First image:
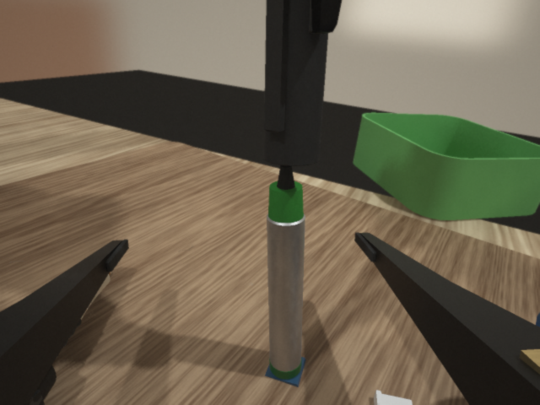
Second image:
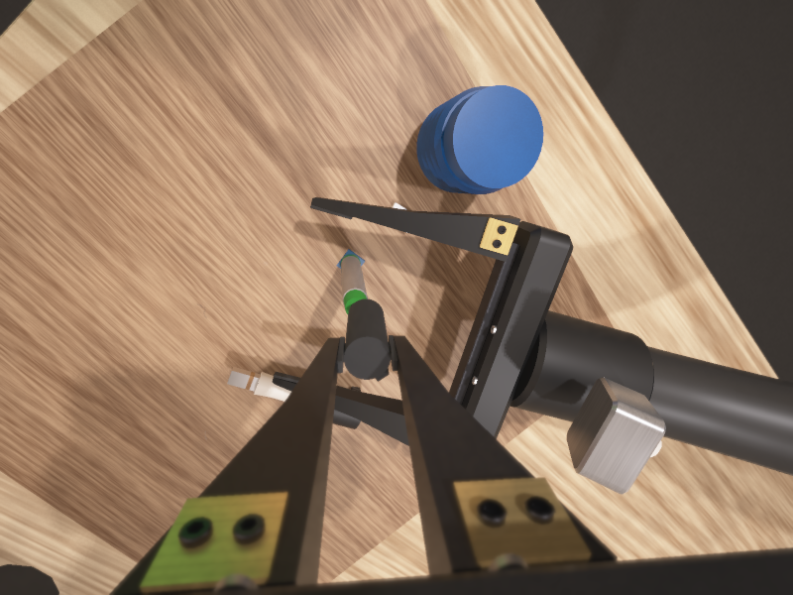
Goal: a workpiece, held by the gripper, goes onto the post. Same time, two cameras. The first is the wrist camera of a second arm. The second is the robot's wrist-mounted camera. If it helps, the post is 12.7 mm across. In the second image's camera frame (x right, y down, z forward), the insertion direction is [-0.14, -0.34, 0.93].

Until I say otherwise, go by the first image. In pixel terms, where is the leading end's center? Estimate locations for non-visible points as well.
(291, 159)

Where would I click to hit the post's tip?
(286, 165)

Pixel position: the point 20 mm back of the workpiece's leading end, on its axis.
(294, 94)

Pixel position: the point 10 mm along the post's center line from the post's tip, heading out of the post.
(286, 136)

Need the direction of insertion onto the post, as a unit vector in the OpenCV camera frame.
[0.02, 0.91, 0.42]

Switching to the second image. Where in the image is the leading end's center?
(365, 315)

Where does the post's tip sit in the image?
(356, 313)

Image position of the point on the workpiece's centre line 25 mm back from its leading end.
(366, 334)

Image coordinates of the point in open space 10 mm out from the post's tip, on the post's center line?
(357, 321)

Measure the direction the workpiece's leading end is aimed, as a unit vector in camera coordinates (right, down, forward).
[-0.08, -0.28, 0.96]

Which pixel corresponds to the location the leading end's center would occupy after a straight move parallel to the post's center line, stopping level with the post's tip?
(365, 313)

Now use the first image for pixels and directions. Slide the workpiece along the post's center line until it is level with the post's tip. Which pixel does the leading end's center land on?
(291, 169)

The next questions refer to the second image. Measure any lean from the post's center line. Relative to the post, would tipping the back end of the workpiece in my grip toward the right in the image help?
Yes

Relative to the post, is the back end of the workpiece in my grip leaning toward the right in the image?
No

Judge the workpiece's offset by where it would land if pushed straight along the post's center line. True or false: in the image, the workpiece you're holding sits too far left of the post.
False

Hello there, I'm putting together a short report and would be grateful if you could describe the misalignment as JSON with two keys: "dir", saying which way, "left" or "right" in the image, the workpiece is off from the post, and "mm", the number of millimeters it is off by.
{"dir": "right", "mm": 4.3}

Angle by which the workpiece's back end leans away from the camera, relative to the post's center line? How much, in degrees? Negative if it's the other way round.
-4.0

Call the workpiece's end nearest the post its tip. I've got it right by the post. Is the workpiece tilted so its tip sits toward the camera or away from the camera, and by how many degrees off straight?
Tip away from the camera, 4.0°
